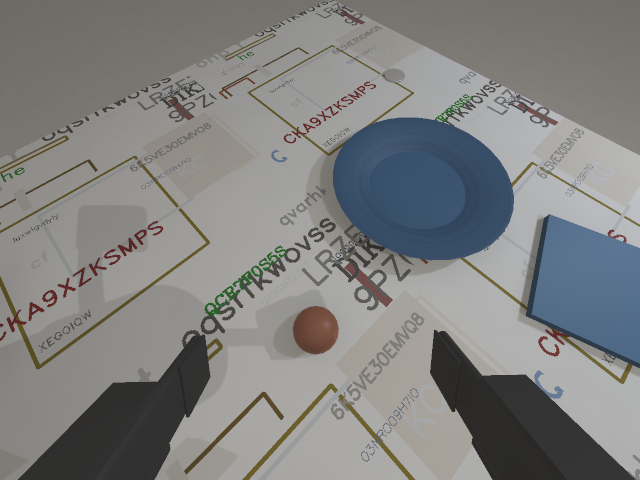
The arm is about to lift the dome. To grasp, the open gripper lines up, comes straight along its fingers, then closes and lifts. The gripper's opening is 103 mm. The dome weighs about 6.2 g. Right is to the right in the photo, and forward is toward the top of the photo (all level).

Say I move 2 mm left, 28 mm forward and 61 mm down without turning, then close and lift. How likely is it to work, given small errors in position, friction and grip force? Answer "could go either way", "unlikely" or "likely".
could go either way
